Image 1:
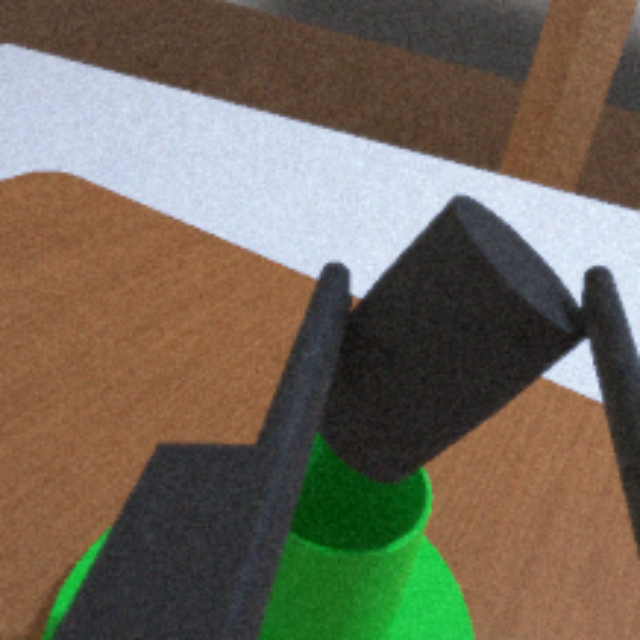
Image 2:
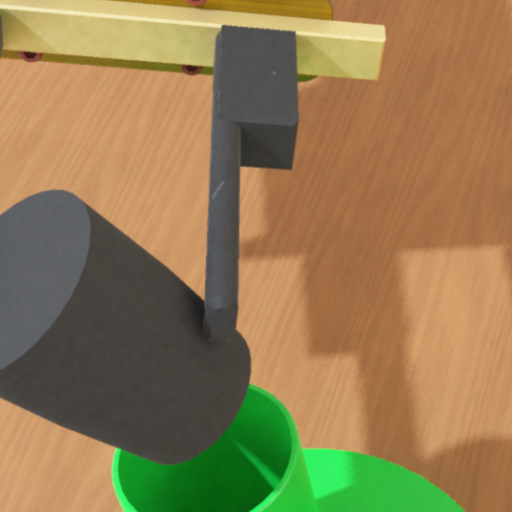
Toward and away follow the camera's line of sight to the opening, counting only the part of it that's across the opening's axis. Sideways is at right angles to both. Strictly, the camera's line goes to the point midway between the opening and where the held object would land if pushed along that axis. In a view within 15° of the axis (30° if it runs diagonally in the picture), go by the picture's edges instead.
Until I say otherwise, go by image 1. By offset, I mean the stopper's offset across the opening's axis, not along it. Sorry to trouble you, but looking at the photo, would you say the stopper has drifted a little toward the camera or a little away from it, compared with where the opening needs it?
toward
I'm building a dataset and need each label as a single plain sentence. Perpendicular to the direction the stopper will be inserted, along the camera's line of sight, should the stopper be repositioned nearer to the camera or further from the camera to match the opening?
It should be repositioned further from the camera.
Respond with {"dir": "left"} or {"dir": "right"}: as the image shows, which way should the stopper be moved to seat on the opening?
{"dir": "right"}
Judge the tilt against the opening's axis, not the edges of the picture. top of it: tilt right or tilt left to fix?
left
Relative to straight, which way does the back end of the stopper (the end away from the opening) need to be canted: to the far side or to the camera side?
Camera side
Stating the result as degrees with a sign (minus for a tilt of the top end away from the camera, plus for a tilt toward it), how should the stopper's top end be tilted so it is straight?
+6°
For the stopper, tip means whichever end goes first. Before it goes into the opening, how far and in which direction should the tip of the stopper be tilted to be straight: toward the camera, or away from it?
6° away from the camera
